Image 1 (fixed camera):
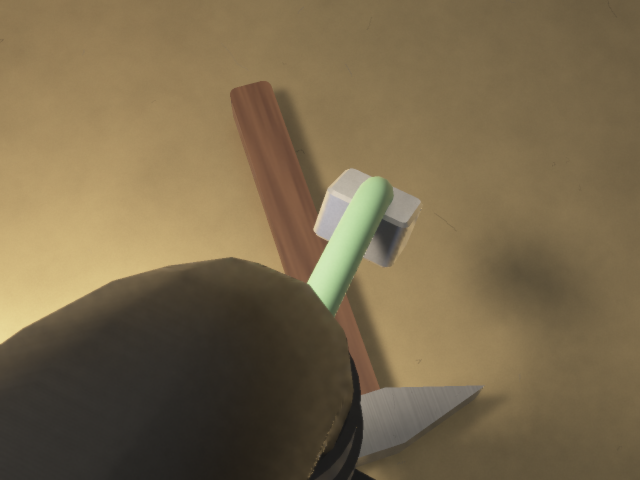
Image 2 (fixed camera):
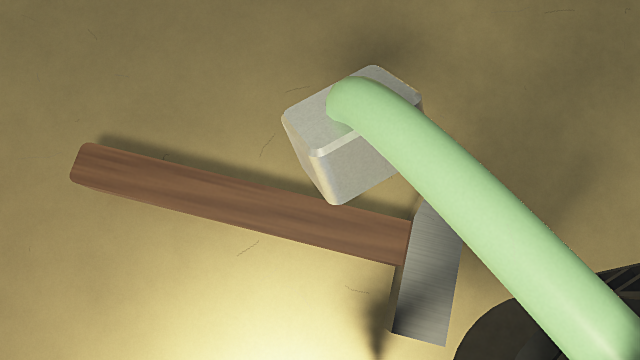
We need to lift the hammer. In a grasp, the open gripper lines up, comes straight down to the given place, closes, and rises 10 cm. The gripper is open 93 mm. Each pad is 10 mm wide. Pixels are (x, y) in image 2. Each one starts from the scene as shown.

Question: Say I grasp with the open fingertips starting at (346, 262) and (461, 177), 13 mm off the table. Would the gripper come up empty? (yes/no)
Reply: yes

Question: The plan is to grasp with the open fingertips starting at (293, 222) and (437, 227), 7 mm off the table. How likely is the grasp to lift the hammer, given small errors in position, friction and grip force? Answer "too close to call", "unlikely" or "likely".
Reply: unlikely
